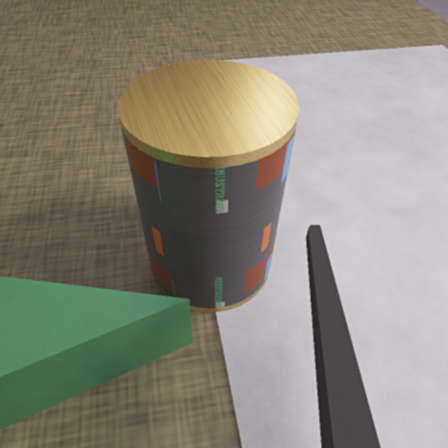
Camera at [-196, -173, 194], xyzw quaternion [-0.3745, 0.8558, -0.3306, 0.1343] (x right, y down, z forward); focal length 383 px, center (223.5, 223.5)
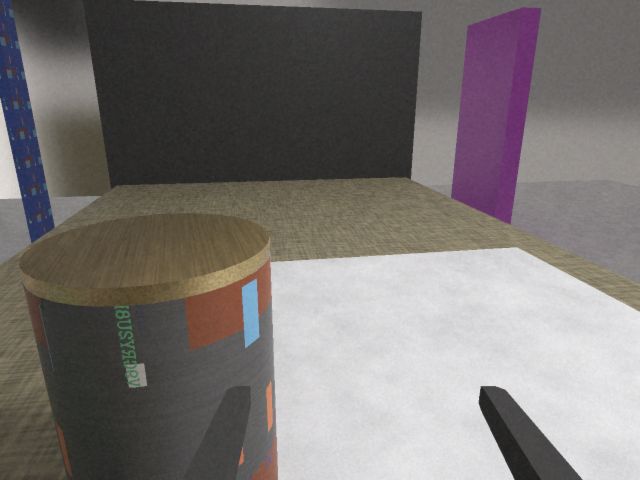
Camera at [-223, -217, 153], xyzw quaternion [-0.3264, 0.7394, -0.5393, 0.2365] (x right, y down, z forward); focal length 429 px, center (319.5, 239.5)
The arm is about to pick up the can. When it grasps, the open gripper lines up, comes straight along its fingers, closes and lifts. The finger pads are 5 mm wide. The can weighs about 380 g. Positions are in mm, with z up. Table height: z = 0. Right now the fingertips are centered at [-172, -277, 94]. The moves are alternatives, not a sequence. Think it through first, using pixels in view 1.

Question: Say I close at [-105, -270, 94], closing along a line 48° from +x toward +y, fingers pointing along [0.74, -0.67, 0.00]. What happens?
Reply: Open fingertips: [182, 148] and [296, 148]
Their height above the table: 94 mm
Way in: a finger hits the can at [178, 190].
Answer: A finger hits the can on the way in.

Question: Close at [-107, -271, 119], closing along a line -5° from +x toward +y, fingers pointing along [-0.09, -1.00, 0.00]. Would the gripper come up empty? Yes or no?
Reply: Open fingertips: [209, 70] and [295, 125]
Their height above the table: 119 mm
Way in: clear.
Between the pads: nothing. They close 7 mm to the side of it.
Answer: Yes
